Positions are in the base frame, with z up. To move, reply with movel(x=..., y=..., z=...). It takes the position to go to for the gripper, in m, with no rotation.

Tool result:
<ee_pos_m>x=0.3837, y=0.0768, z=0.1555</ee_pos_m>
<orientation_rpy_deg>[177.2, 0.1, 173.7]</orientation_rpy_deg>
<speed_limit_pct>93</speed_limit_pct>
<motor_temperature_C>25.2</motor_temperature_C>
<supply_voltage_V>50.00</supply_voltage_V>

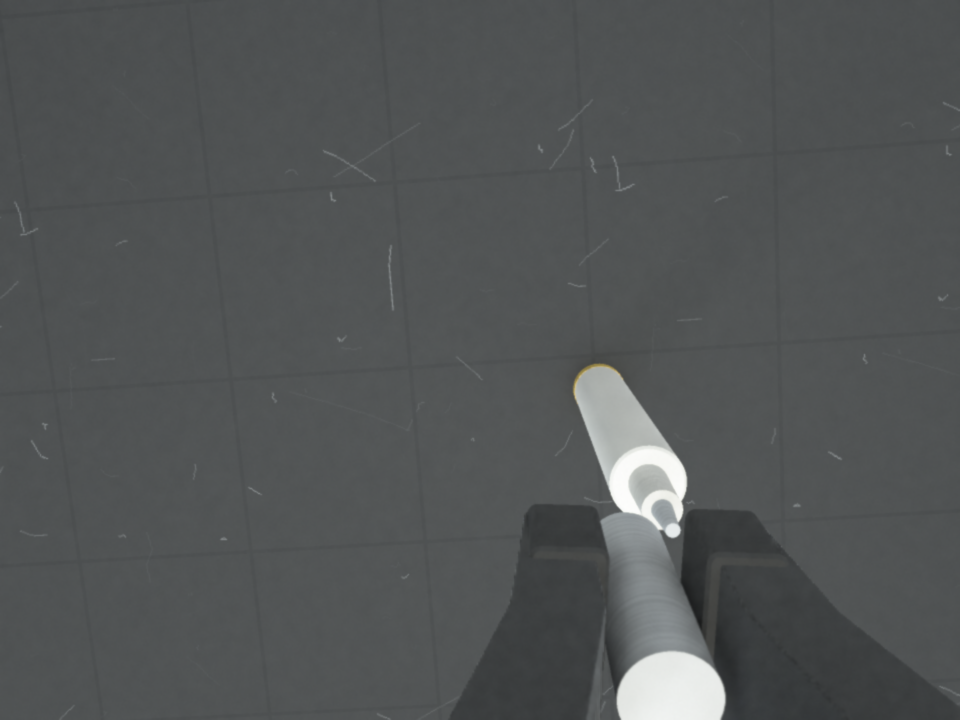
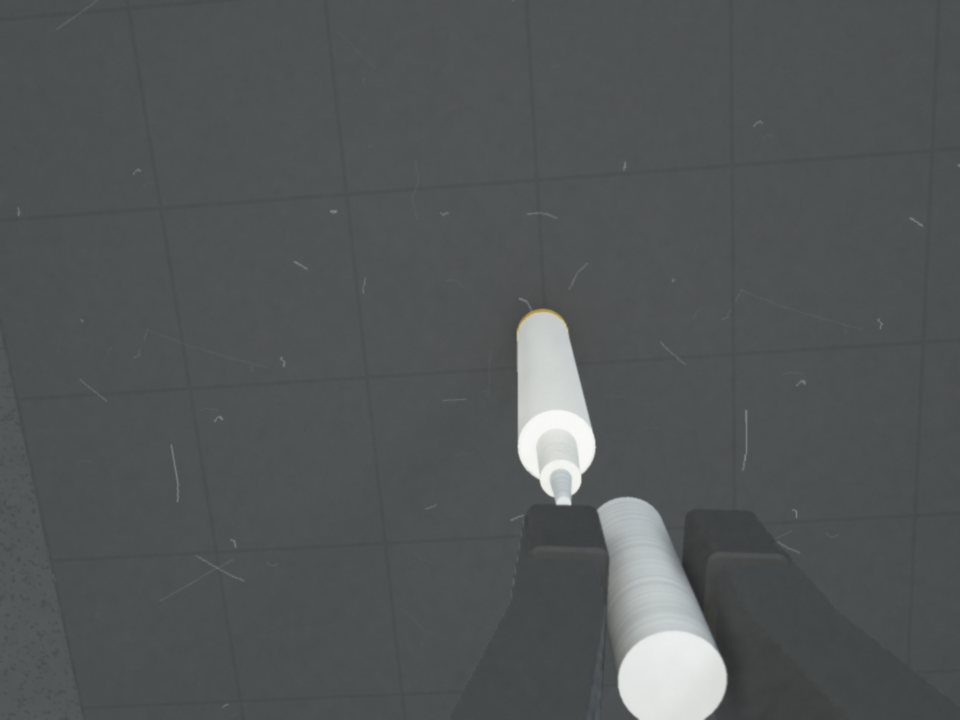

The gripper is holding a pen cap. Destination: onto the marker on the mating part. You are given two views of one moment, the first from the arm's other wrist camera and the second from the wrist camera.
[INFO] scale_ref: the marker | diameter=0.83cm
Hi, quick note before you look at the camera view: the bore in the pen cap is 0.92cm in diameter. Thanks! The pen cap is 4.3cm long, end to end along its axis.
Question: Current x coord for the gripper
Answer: 0.3837
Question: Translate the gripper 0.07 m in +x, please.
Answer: movel(x=0.4537, y=0.0768, z=0.1555)
